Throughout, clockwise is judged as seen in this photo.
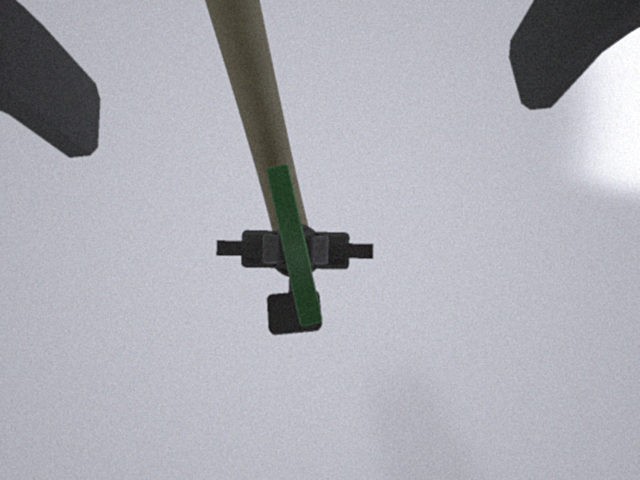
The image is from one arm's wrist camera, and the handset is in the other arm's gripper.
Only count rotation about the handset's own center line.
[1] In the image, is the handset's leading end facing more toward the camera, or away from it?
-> toward
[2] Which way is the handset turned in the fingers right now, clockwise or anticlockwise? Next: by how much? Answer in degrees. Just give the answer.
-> 14 deg anticlockwise
